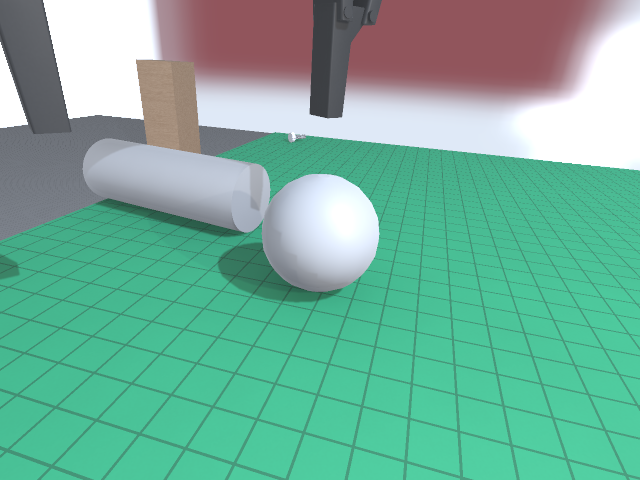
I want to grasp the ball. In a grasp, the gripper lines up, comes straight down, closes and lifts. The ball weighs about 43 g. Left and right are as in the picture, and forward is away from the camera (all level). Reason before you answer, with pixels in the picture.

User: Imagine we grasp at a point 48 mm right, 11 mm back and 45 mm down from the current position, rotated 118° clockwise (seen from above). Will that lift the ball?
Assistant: Open fingertips: [312, 201] and [371, 313]
Their height above the table: 26 mm
Way in: clear.
The fingers overlap it by 25 mm from their tips.
Width at the pads: 50 mm
Once gripped, the pads press on it head-on.
Weight: about 43 g
Center of mass: [320, 233], 3 mm horizontally from the middle of where it's gripped
The pads can hold that.
Answer: Yes
